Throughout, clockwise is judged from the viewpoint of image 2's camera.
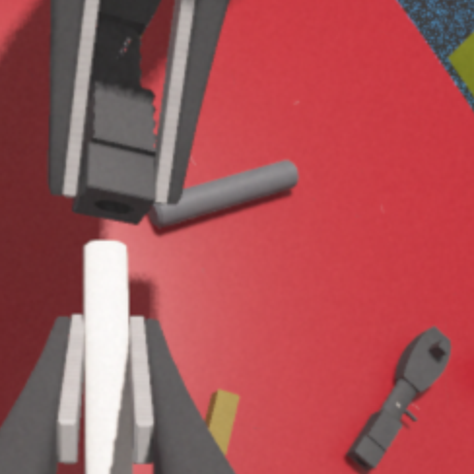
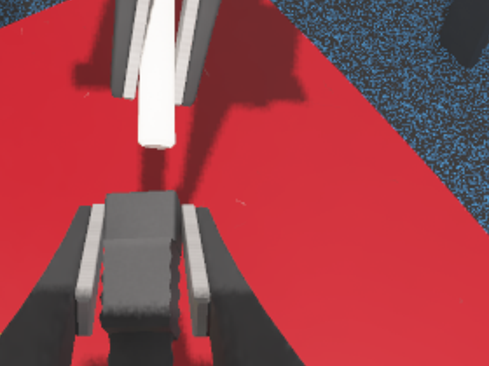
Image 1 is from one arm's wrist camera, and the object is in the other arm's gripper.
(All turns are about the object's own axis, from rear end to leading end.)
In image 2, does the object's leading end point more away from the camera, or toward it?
Away

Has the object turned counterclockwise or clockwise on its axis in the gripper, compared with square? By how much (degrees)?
Counterclockwise, 11°

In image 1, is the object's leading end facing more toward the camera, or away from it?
Toward
